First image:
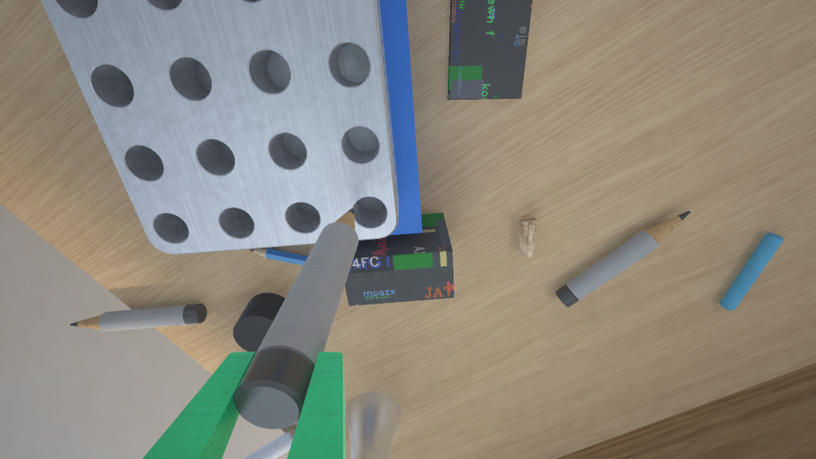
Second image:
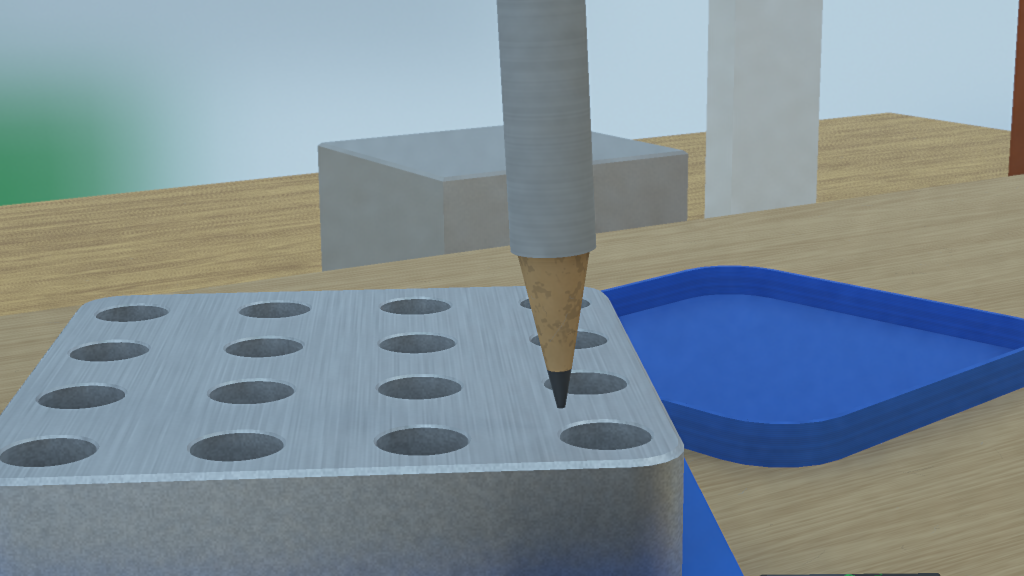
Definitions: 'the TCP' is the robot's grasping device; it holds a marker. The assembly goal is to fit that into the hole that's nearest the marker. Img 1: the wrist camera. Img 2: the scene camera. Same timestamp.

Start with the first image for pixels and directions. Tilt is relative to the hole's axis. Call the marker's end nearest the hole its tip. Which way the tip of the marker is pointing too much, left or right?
It points too much to the right.
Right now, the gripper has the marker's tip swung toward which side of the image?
Right
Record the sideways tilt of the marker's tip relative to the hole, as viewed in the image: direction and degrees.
Right, 2.5°
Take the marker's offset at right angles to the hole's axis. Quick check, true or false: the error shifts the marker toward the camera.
True
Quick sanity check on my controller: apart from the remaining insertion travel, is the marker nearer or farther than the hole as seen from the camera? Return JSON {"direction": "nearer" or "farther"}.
{"direction": "nearer"}
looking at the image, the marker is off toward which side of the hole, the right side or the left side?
the left side
